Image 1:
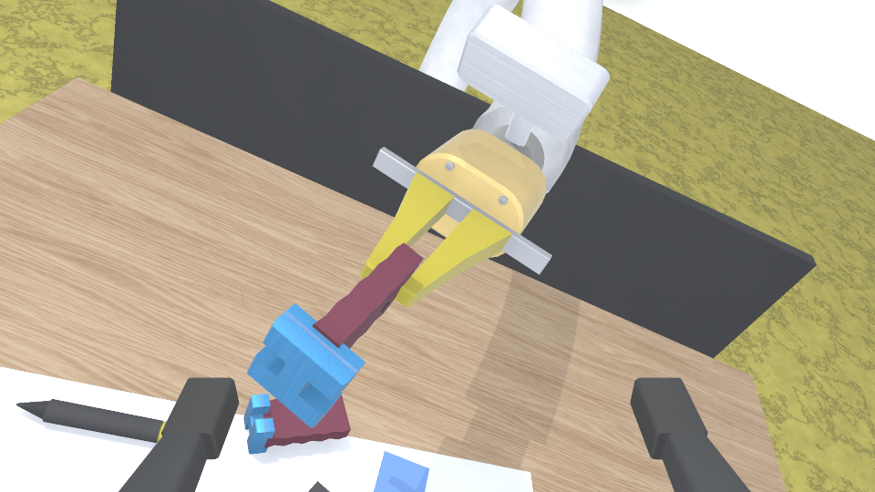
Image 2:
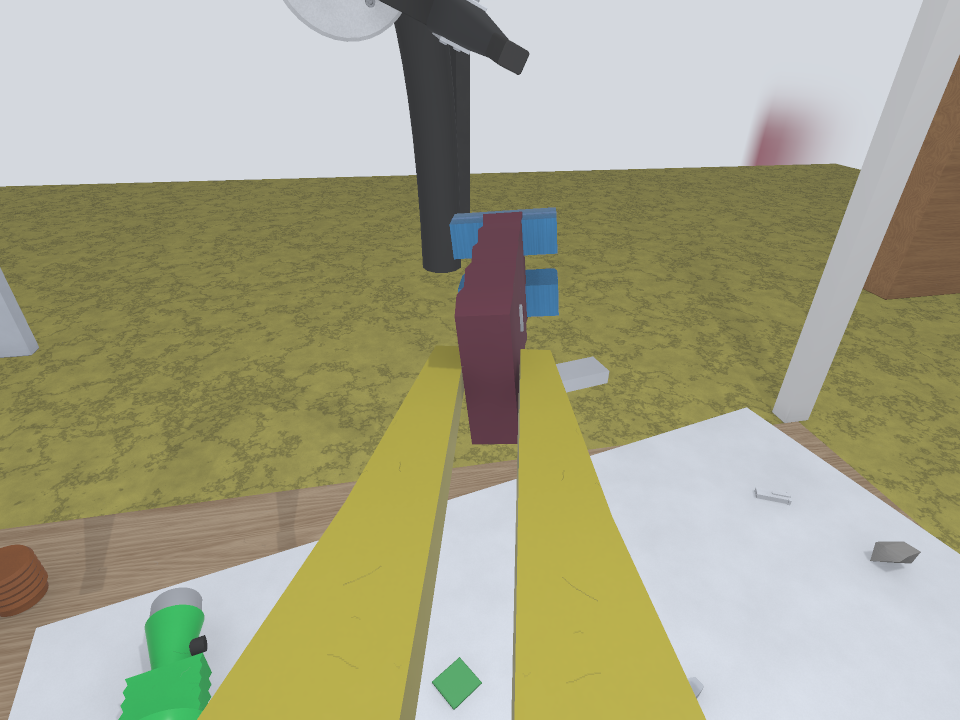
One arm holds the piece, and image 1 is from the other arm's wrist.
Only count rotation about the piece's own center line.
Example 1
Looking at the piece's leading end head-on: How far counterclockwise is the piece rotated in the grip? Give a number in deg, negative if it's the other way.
-6
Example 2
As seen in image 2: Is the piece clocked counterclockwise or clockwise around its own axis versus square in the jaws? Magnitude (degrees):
6° counterclockwise
